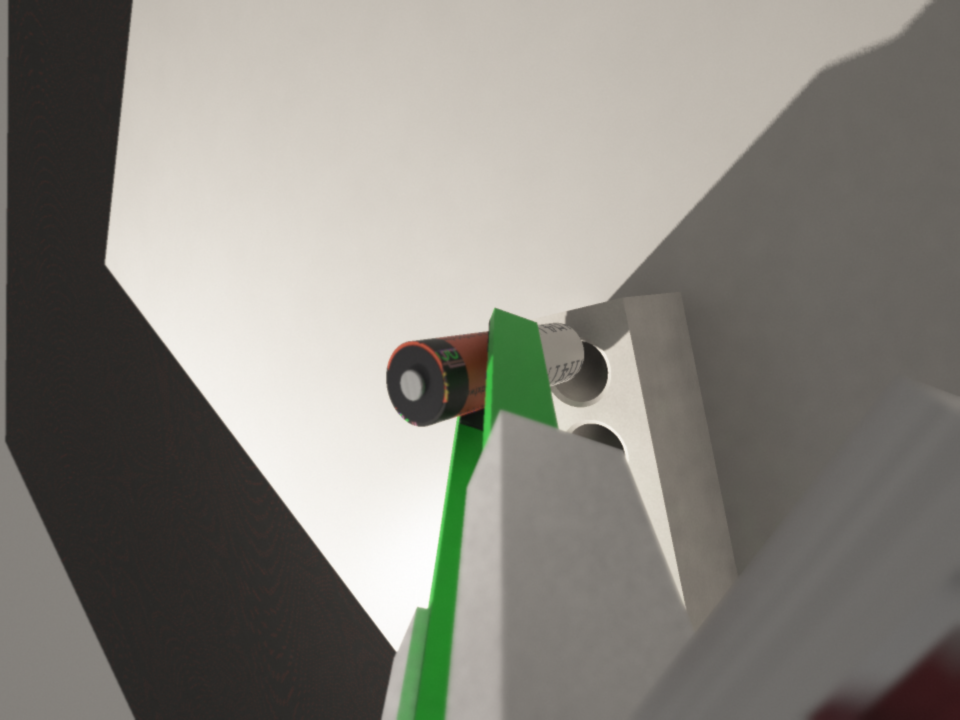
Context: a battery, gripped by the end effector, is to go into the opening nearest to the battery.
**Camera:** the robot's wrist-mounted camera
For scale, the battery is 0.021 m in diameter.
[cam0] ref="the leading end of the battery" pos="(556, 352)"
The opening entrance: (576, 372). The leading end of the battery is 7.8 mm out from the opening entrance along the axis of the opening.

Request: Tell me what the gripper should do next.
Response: Shift the battery 8.7 mm down in the image and 0.9 mm towards the camera. Then push it straight in.
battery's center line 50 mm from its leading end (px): (466, 372)
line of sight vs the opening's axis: 27 degrees
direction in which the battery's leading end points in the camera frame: [0.61, -0.12, 0.78]
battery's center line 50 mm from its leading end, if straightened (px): (471, 375)
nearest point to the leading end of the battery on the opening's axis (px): (566, 375)
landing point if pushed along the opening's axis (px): (566, 349)
